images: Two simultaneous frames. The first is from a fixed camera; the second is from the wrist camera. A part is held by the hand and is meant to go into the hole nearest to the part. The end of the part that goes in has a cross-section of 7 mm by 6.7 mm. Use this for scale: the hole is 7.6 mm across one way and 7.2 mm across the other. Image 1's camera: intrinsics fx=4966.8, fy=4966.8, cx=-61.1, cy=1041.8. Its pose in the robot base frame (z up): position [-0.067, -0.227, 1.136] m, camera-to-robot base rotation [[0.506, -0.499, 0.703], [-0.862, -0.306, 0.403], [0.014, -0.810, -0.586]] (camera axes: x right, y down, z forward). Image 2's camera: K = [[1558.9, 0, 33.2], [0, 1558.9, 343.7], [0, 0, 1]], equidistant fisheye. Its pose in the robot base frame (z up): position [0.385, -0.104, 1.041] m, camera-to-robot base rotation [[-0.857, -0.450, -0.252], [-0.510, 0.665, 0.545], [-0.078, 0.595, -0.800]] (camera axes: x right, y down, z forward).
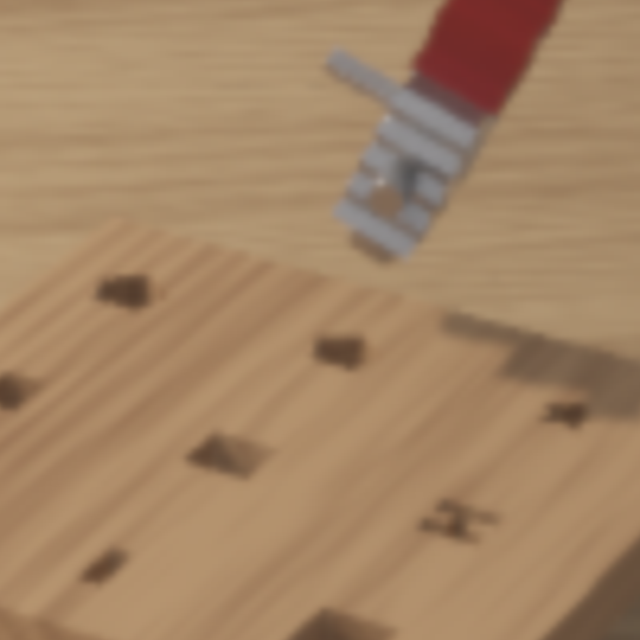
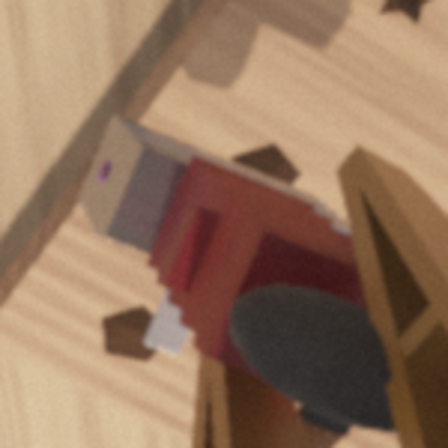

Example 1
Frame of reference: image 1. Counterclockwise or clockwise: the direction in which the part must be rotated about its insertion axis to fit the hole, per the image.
clockwise
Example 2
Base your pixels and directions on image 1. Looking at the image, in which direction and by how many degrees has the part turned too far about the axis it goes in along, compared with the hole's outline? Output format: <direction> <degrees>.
counterclockwise 9
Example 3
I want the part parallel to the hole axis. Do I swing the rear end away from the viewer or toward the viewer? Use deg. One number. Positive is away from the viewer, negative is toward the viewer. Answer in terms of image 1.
6
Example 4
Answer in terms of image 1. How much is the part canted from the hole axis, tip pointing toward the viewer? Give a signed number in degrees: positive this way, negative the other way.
-6
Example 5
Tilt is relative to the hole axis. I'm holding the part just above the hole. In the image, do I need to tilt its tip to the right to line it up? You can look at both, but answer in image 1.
Yes
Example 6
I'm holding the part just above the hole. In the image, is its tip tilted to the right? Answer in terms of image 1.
No
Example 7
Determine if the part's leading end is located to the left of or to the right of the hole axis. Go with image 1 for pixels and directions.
Right
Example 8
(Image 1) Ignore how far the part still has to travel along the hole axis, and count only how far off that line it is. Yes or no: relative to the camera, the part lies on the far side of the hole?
Yes
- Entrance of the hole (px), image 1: (345, 352)
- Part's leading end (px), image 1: (374, 243)
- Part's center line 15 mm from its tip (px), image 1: (438, 124)
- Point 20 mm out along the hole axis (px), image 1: (358, 167)
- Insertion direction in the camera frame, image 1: [-0.01, 0.81, 0.59]
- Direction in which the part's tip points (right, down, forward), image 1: [-0.36, 0.67, 0.65]
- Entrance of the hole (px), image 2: (263, 174)
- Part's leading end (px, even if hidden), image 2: (188, 186)
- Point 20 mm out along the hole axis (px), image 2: (272, 285)
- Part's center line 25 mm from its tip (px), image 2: (237, 243)
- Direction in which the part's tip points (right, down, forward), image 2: [-0.06, -0.28, 0.96]
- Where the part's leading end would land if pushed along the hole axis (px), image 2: (188, 146)
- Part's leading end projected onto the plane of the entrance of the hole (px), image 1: (369, 315)
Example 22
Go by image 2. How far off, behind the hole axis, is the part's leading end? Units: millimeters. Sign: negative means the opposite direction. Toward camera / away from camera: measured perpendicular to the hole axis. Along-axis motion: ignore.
-3.8
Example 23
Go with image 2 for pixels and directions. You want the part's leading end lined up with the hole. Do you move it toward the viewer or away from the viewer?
Away
